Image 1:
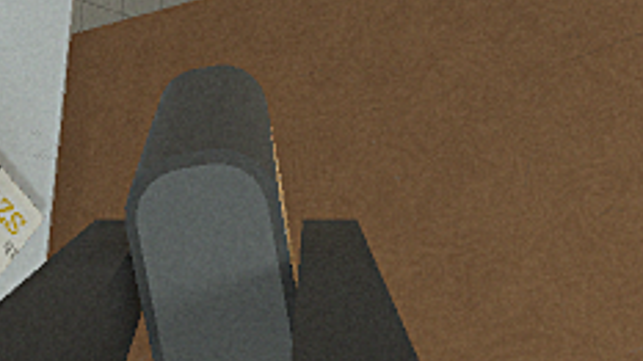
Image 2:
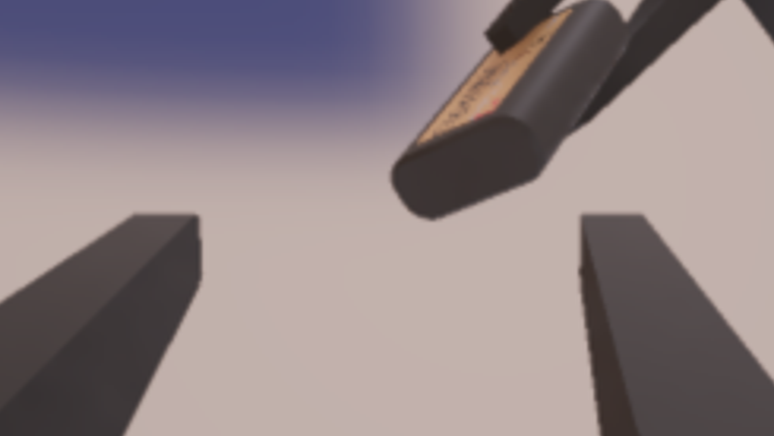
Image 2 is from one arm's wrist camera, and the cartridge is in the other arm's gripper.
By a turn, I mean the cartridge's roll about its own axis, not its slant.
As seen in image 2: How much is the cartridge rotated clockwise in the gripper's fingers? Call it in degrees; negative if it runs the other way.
9
